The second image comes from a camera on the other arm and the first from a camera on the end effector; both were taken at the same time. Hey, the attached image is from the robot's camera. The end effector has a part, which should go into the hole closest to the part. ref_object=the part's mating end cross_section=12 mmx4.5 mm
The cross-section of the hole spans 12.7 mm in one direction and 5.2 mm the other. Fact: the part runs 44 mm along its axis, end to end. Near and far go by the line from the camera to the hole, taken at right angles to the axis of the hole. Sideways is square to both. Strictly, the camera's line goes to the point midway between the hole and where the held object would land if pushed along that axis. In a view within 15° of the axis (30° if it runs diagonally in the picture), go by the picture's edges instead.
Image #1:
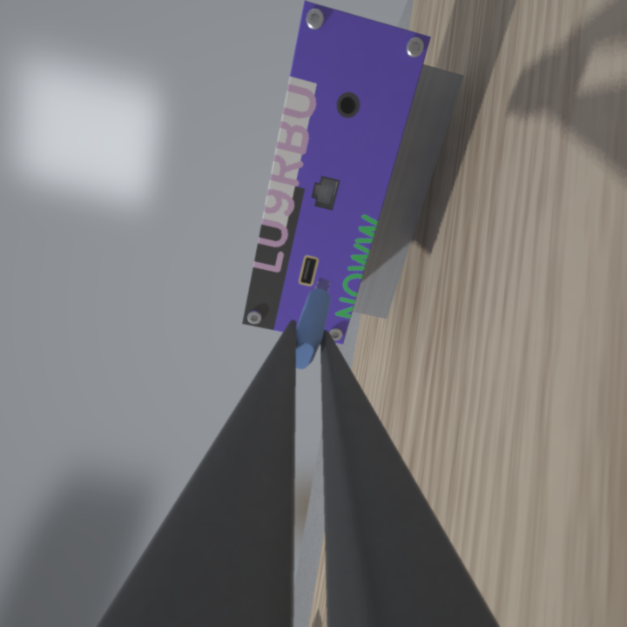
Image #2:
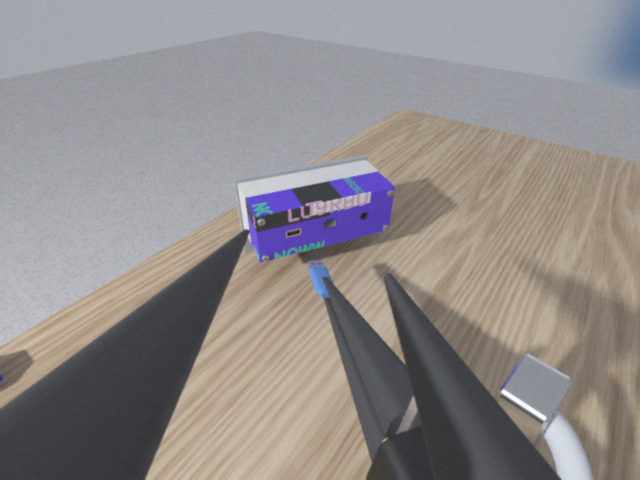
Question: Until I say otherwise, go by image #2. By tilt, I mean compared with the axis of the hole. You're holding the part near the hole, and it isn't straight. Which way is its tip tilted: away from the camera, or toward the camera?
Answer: away

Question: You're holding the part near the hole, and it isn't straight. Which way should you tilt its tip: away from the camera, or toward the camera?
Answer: toward

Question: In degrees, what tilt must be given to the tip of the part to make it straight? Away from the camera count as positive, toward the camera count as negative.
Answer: -10°

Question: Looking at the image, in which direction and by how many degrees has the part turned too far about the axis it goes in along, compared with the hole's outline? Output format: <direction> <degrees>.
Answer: clockwise 6

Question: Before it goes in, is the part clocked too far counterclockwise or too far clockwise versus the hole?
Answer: clockwise

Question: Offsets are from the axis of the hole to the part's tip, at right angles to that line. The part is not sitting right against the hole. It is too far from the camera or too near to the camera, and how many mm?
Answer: Too far from the camera, by 4.2 mm.

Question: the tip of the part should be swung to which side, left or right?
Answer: left

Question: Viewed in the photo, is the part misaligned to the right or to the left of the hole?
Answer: Right

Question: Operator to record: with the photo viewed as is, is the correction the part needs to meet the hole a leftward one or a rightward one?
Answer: Leftward

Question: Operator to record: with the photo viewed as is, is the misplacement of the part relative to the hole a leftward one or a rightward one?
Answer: Rightward
